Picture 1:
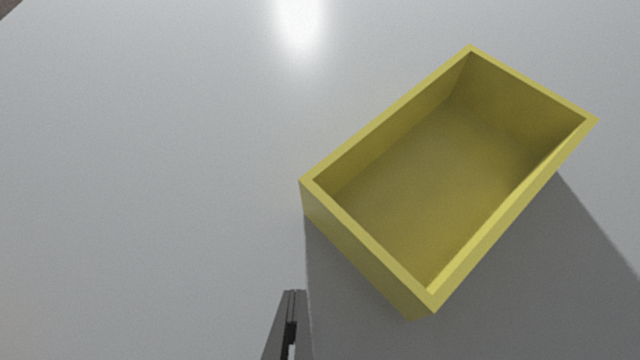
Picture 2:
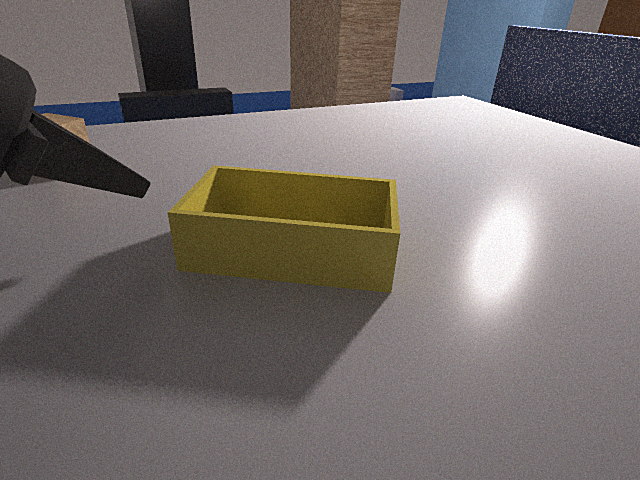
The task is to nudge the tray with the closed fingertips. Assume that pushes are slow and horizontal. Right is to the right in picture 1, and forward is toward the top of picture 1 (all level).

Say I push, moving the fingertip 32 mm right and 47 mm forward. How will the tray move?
It slides, and turns clockwise by about 10° (seen from above).
